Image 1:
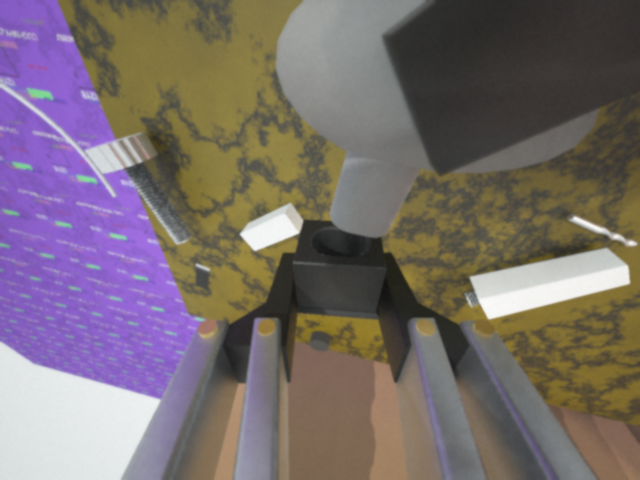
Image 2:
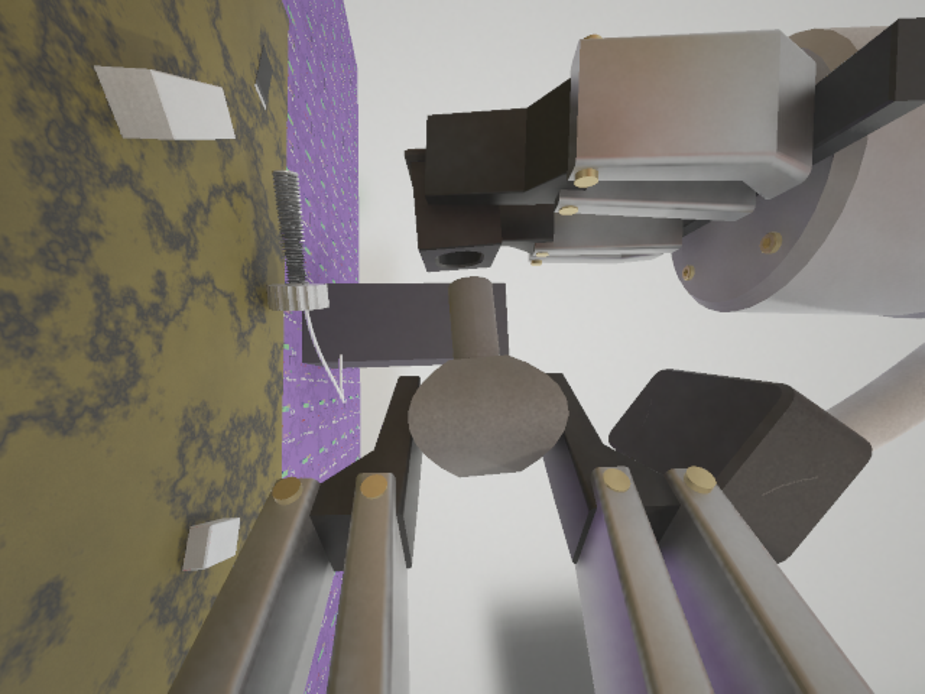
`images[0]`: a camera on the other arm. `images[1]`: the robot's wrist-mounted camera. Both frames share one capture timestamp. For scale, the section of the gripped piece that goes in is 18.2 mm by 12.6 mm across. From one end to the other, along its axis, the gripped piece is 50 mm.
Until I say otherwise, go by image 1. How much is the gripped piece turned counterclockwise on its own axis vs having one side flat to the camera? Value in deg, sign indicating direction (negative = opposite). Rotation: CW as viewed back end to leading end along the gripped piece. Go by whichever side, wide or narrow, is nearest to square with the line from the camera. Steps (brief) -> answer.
Across its leading end, its midline runs from (330, 215) to (386, 228)
Square to the camera, that would run from (332, 211) to (386, 232)
So it's rolled about 14° counterclockwise
=> 14

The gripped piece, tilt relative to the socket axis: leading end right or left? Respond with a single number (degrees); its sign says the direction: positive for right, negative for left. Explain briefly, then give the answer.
Leading end at (358, 221)
30 mm back along its center line: (401, 114)
If it were straight, that would be at (372, 110)
The difference has a component of 29.9 px right
At about 4.75 px/mm, that's 29.9 / 4.75 = 6.3 mm
Its back end leans asin(6.3 / 30) = 12° that way, so its leading end points left
=> -12

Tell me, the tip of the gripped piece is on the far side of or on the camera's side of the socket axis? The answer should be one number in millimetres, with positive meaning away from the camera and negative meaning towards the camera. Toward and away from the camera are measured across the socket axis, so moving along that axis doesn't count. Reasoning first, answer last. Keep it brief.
Image 1: leading end at (358, 221), socket at (340, 240)
Image 2: leading end at (469, 288), socket at (459, 260)
Let g be the gap along the axis, d the offset away from image 1's camera, and s the offset to the right in image 1
s ≈ 5.3 mm
In image 1 it looks 5.9 mm out along the axis: 0.75 g + 0.66 d - 0.03 s = 5.9
In image 2 it looks 2.2 mm across the axis (right is positive): -1.0 d + 0.08 s = 2.2
Solving: g = 9.6 mm, d = -1.8 mm
=> -1.8

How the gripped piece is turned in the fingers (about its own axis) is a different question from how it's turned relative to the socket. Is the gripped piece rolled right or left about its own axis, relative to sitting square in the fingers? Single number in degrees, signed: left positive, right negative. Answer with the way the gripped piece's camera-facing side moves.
-1

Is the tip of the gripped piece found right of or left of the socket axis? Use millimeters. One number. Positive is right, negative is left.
5.3
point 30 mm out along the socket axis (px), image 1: (345, 150)
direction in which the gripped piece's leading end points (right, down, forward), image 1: [-0.20, 0.72, 0.66]
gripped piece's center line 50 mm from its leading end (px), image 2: (486, 467)
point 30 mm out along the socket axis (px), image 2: (467, 357)
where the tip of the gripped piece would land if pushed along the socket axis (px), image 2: (466, 255)
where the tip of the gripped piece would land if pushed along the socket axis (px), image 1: (355, 245)
